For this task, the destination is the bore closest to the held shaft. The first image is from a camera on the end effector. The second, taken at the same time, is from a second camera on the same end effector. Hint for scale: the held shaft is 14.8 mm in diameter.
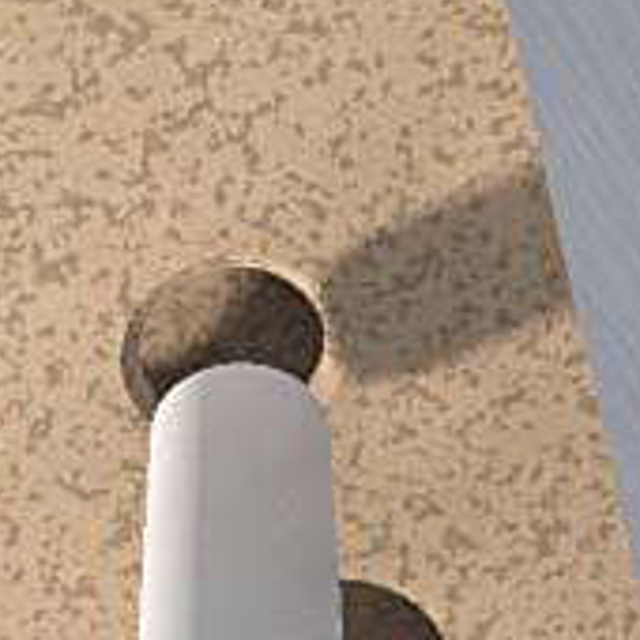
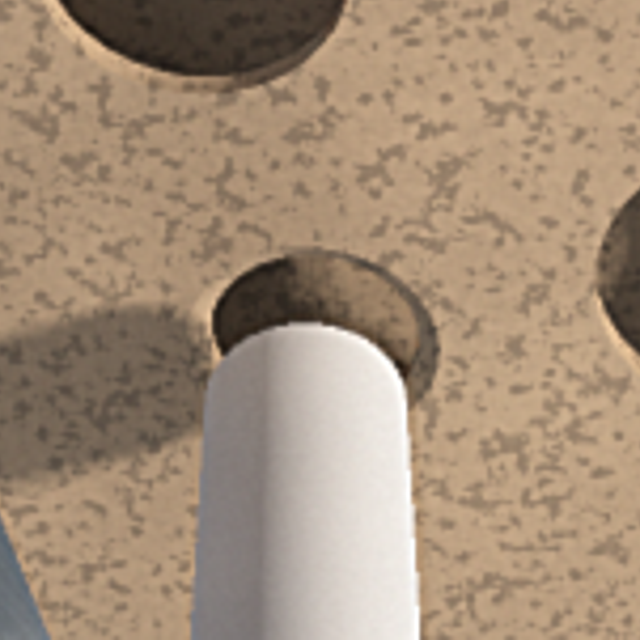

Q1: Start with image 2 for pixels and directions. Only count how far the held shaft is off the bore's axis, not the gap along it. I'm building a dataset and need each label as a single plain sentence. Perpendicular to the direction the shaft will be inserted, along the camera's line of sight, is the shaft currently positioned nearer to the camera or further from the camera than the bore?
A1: It is positioned nearer to the camera.

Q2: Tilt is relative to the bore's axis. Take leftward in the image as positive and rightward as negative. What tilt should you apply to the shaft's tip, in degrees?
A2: -4°

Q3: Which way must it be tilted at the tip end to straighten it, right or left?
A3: right

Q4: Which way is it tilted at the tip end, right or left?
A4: left

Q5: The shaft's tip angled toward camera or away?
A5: away

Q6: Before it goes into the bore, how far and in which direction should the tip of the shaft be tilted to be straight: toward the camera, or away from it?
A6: 5° toward the camera

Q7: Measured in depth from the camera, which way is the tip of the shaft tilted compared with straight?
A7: Away from the camera
